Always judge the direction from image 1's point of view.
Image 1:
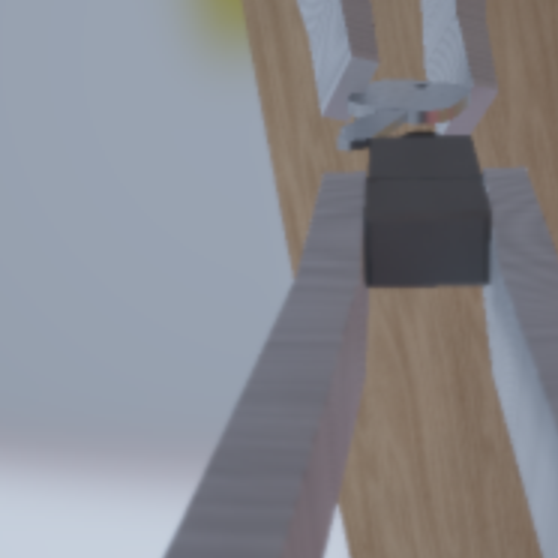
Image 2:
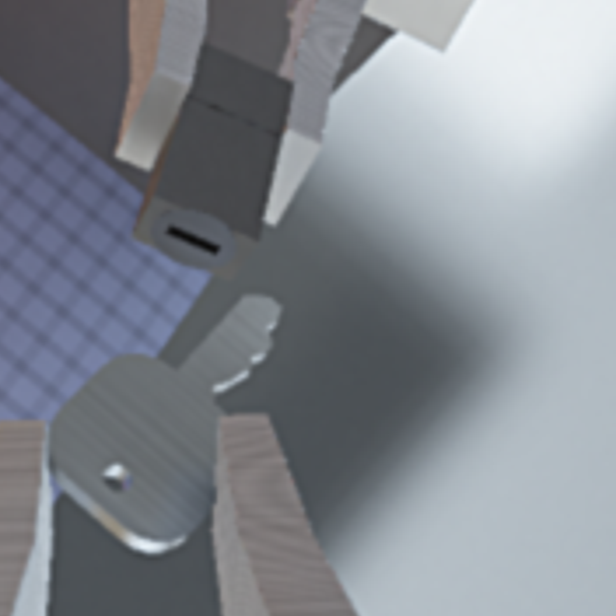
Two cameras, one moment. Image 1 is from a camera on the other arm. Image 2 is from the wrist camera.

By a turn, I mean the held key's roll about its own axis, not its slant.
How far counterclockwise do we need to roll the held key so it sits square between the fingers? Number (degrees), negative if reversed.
-21.4
